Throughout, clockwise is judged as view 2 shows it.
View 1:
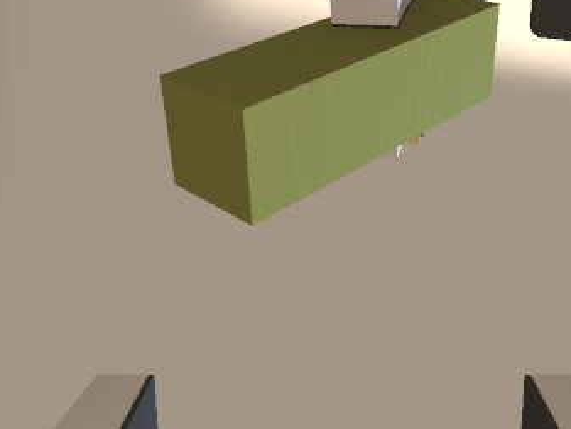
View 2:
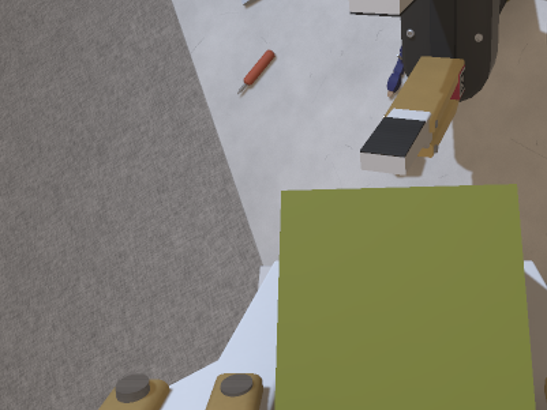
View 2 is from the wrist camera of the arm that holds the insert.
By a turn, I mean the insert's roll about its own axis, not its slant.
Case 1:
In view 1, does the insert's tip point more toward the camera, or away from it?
toward
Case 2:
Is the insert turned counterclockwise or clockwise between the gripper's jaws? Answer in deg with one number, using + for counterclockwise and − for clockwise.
+2
